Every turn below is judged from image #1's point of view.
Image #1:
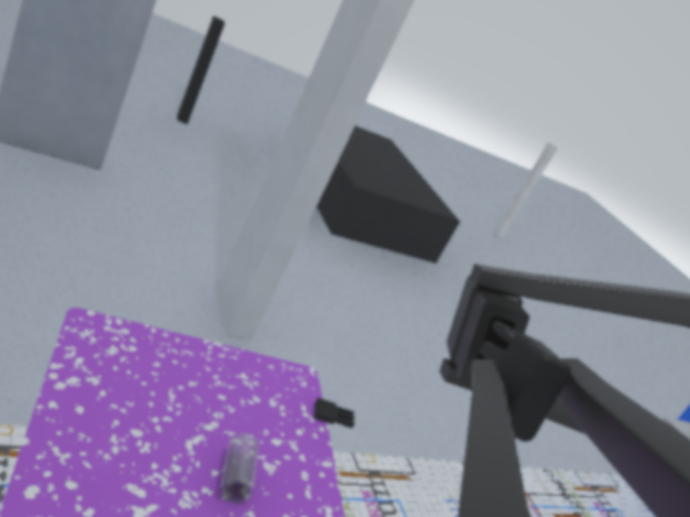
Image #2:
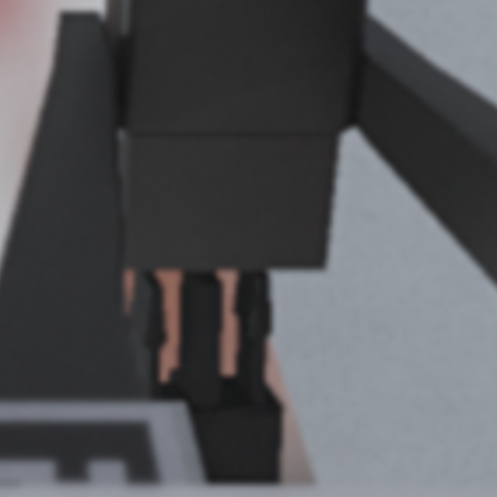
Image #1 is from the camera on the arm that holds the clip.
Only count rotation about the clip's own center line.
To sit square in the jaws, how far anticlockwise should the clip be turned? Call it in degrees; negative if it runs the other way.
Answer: +29
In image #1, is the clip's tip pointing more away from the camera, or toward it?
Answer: away
